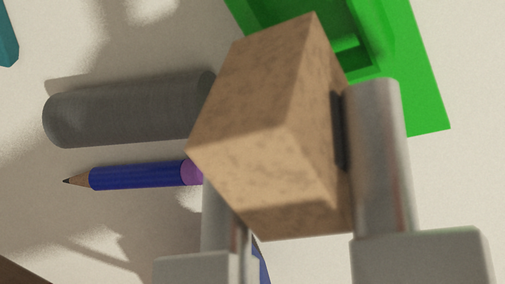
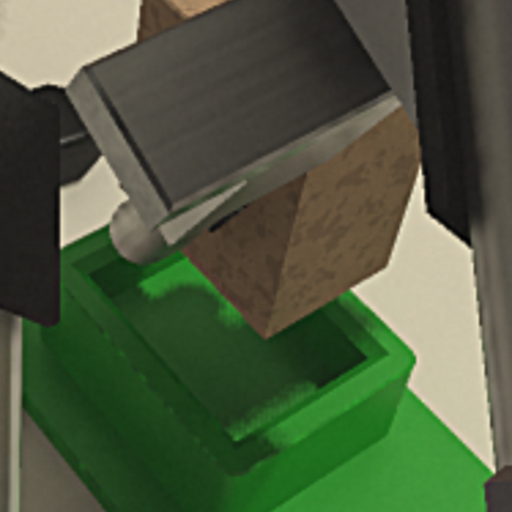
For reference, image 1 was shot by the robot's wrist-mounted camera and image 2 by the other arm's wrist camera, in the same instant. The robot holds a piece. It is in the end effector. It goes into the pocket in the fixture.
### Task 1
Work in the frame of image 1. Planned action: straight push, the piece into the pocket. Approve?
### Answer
Yes. It's lined up and straight, so slide it straight in.
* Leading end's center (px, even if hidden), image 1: [299, 77]
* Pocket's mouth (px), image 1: [308, 33]
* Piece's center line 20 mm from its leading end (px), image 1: [287, 126]
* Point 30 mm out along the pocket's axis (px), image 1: [292, 96]
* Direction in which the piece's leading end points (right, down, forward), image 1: [0.22, -0.70, 0.68]
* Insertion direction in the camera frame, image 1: [0.22, -0.70, 0.68]
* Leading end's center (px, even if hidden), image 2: [250, 227]
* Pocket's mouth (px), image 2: [227, 308]
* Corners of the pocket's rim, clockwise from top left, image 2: [87, 266], [218, 197], [371, 350], [237, 434]
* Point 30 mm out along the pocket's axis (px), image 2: [255, 180]
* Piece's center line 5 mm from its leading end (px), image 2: [255, 205]
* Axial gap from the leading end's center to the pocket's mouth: 20 mm
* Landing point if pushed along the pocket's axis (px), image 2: [231, 312]
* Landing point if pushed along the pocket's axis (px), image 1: [309, 36]
